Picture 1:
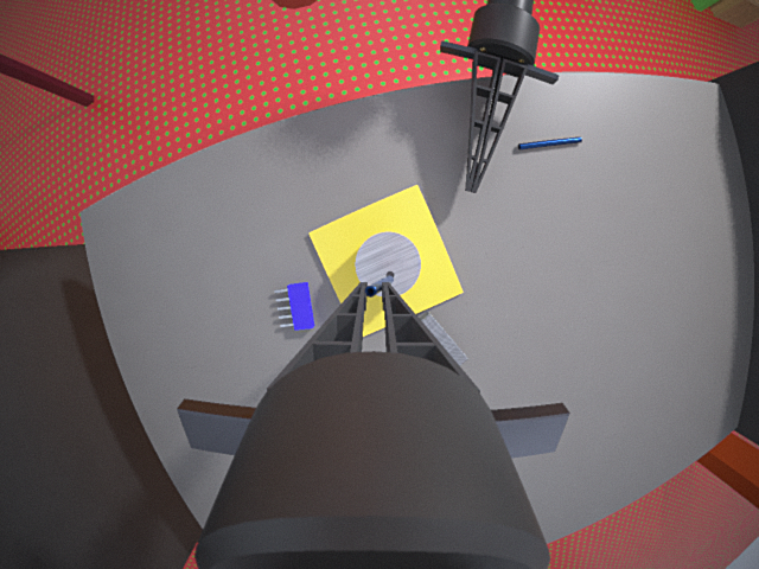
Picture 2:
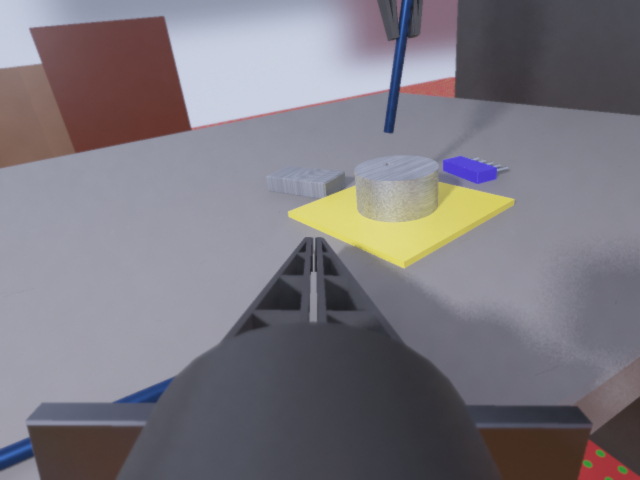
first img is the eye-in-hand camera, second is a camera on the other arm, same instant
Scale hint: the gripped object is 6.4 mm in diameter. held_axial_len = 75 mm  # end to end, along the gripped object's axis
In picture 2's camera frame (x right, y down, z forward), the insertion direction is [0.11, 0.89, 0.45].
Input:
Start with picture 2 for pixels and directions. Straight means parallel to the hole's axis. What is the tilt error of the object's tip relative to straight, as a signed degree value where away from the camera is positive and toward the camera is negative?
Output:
-2°
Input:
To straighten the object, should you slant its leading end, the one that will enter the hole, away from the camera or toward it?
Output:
away
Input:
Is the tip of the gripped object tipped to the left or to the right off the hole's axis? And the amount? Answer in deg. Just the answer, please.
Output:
left, 10 deg
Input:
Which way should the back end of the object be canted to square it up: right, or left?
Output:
It should be canted left.
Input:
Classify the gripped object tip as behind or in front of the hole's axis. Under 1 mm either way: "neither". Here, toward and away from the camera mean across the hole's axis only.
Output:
behind
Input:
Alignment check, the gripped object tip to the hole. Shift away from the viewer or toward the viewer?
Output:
toward
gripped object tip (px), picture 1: [389, 279]
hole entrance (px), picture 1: [390, 275]
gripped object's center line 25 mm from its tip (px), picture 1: [384, 283]
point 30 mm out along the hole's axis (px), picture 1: [392, 279]
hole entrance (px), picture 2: [388, 164]
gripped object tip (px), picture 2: [388, 132]
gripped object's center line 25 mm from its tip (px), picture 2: [394, 90]
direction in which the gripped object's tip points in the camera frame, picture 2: [-0.07, 0.90, 0.44]
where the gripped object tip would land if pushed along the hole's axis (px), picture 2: [389, 163]
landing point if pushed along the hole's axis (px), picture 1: [388, 277]
